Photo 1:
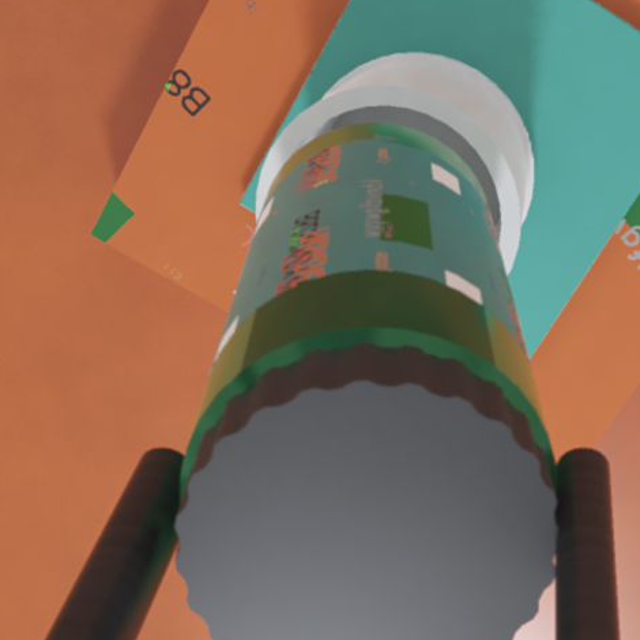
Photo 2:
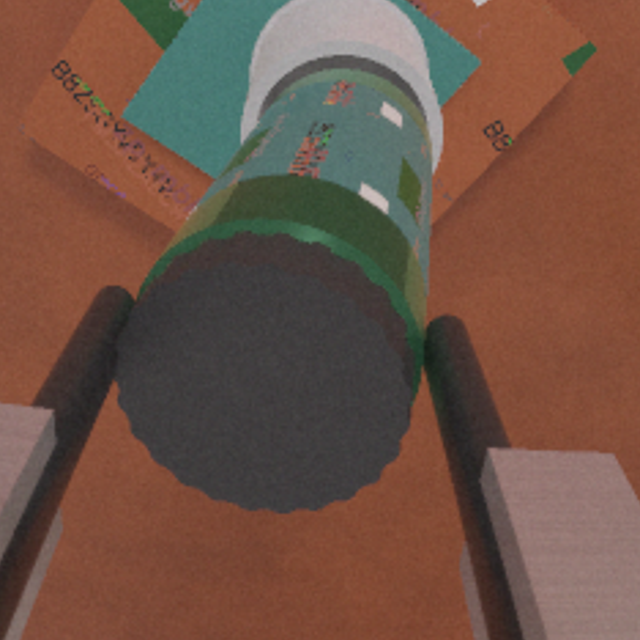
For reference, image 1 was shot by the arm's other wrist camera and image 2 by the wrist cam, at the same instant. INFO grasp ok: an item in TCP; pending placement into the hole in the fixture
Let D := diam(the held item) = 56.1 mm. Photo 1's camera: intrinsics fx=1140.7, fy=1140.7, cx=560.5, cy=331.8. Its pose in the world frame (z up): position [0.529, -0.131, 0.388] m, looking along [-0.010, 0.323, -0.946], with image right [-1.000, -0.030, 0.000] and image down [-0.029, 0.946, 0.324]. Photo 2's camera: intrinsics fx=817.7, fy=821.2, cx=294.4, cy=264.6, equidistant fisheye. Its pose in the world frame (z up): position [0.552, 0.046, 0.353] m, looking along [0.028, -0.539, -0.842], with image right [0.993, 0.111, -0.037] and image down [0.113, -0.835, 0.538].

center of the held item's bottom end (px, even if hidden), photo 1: (378, 233)
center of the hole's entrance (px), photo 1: (388, 219)
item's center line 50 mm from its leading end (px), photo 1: (376, 313)
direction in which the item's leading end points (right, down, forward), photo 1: [-0.14, -0.41, 0.90]
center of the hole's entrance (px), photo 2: (342, 137)
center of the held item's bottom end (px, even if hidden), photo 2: (344, 153)
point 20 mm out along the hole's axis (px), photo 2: (343, 163)
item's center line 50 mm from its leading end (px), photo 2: (323, 213)
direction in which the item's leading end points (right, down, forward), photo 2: [0.17, -0.44, 0.88]
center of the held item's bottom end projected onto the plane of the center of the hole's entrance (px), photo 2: (344, 137)
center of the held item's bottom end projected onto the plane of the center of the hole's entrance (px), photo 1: (385, 220)
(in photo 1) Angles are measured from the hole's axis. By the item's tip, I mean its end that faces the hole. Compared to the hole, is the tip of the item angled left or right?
Left.
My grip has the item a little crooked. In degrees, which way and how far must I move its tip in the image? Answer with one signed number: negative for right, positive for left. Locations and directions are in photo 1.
-8°
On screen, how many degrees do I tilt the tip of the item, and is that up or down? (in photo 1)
5°, down
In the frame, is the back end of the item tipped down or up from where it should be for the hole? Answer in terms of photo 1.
down
